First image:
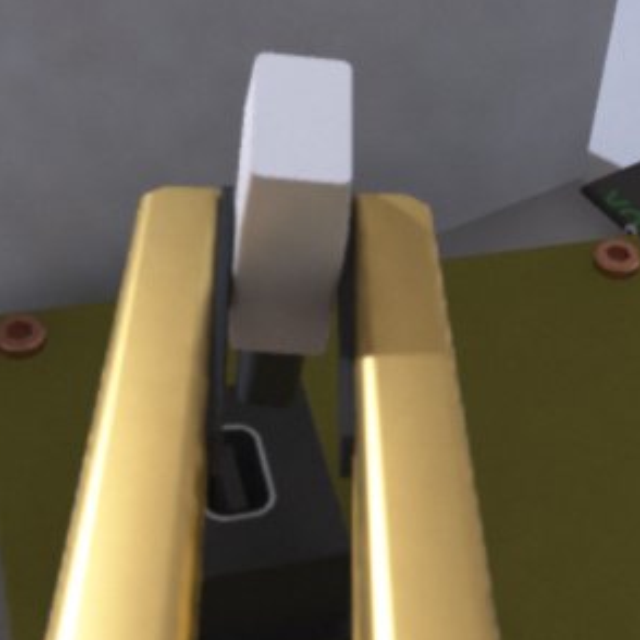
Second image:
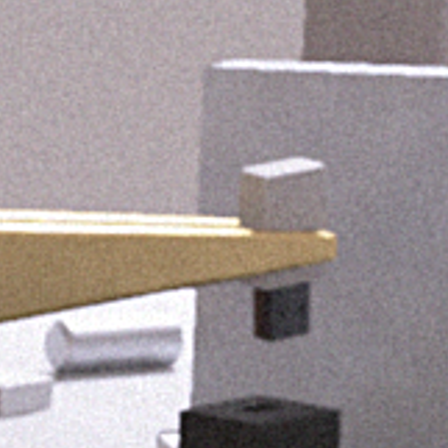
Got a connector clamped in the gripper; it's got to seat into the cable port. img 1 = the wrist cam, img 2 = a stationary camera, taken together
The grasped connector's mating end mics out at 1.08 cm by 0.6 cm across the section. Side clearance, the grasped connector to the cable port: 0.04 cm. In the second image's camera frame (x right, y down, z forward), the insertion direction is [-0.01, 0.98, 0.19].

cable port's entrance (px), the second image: (260, 408)
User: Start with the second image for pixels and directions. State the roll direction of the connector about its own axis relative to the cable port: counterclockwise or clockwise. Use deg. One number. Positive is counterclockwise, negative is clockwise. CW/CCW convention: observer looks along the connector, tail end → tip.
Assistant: -13
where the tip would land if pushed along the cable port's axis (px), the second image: (277, 411)
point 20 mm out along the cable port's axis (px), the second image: (265, 305)
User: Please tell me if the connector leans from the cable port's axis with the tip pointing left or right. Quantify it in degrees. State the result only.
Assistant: right, 2 degrees
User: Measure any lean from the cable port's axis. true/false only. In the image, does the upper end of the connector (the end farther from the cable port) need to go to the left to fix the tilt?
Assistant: false
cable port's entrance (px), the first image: (230, 471)
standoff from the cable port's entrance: 15 mm
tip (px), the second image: (281, 334)
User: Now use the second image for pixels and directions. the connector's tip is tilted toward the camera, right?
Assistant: no
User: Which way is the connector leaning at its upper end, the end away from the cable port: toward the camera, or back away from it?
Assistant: Toward the camera
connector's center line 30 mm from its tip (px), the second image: (283, 180)
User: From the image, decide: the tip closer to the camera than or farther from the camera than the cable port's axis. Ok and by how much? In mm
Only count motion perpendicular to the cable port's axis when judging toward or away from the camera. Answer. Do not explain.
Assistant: closer, 2 mm
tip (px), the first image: (267, 362)
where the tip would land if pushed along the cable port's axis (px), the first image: (266, 463)
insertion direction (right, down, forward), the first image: [-0.08, 0.68, 0.73]
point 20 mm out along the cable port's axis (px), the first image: (228, 332)
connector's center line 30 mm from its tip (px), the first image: (299, 138)
